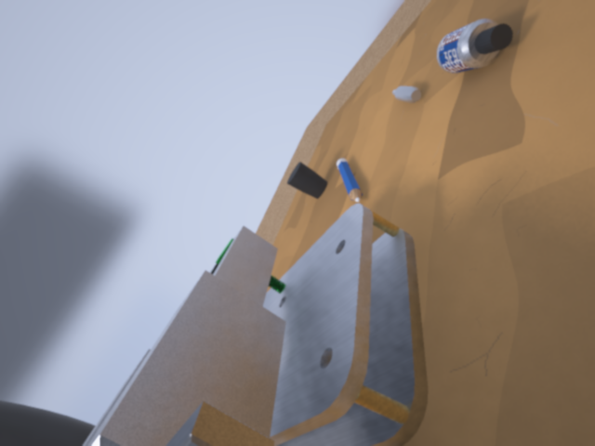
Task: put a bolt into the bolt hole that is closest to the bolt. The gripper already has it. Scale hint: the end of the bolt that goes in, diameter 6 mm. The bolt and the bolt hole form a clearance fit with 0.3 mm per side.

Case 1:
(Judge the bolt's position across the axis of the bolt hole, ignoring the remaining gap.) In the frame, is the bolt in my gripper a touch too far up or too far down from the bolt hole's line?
up
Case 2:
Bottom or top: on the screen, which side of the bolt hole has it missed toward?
top
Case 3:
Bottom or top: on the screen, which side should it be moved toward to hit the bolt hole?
bottom
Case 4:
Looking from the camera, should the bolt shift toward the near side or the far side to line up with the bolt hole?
Near side
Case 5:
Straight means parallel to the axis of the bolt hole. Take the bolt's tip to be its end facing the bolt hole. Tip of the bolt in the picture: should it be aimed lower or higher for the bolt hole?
higher
